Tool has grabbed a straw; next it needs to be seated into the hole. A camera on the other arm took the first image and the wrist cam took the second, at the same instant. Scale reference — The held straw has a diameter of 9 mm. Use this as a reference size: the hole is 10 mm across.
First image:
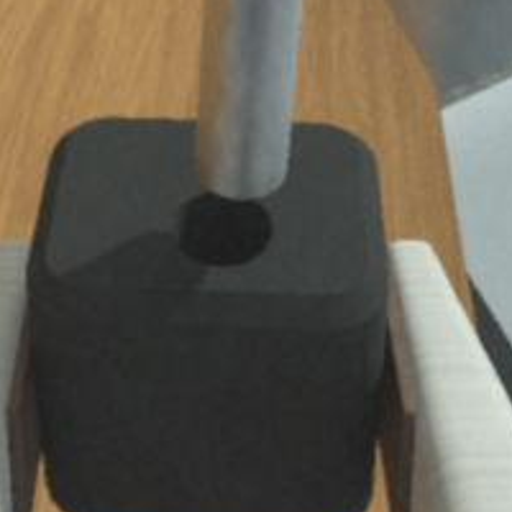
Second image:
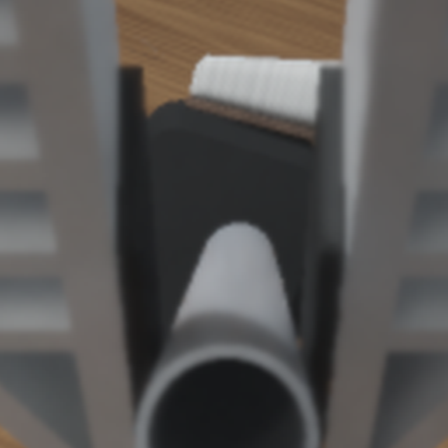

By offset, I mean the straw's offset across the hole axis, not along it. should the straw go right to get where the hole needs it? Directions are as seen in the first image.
no
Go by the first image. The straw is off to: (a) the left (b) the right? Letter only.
b
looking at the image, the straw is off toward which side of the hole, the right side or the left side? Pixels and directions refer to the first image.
the right side
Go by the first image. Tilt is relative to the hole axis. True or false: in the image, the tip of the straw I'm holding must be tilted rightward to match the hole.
True
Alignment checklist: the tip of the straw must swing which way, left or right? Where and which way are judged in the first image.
right
